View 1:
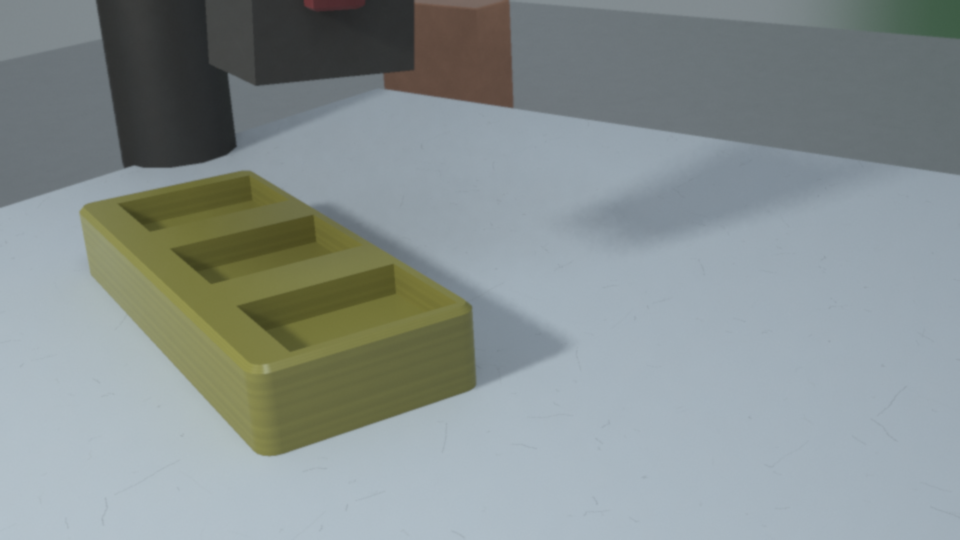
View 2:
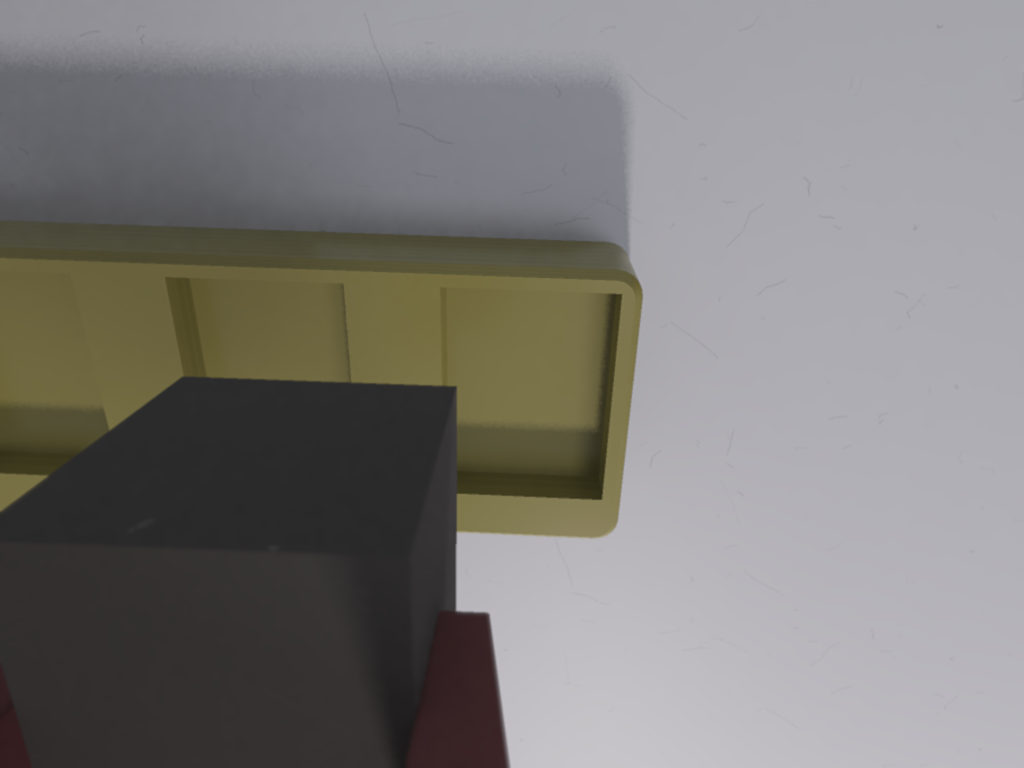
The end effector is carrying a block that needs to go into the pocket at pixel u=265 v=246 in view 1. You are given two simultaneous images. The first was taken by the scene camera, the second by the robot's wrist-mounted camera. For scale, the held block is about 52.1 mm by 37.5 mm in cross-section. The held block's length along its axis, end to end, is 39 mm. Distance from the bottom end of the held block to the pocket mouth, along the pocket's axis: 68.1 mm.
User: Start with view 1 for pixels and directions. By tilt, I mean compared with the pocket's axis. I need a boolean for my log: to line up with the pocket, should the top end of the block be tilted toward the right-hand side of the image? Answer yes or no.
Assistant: no
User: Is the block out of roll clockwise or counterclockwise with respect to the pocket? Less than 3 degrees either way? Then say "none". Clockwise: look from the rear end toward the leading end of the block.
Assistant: none
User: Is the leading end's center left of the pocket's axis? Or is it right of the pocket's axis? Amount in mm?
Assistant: right, 21.3 mm
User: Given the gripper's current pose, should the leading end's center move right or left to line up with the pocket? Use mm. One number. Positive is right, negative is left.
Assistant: -21.3
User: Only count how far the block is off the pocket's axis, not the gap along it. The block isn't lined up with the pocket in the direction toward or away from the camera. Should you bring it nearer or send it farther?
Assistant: Farther
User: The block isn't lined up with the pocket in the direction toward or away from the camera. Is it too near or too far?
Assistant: Too near
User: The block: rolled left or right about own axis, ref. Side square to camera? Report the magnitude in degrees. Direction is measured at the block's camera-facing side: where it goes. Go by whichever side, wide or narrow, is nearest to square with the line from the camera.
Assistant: right, 24 degrees
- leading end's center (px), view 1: (311, 67)
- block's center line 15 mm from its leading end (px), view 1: (309, 18)
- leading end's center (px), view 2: (331, 543)
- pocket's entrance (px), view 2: (268, 390)
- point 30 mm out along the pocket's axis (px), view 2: (217, 453)
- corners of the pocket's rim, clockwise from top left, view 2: (164, 276), (343, 283), (359, 489), (204, 482)
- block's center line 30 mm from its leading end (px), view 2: (258, 700)
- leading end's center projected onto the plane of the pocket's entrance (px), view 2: (409, 362)
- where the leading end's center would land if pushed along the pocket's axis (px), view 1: (332, 270)
